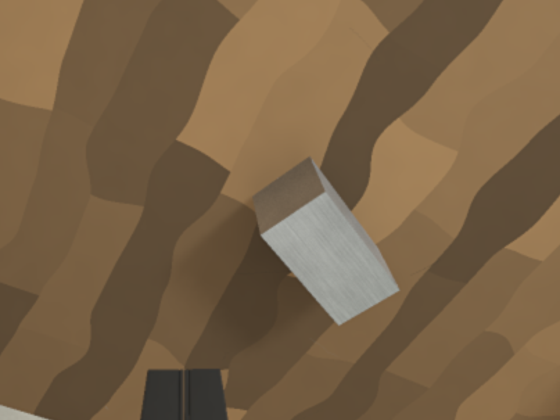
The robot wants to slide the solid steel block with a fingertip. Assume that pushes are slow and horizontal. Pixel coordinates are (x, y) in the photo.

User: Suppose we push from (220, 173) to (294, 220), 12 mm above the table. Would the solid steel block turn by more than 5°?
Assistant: No.
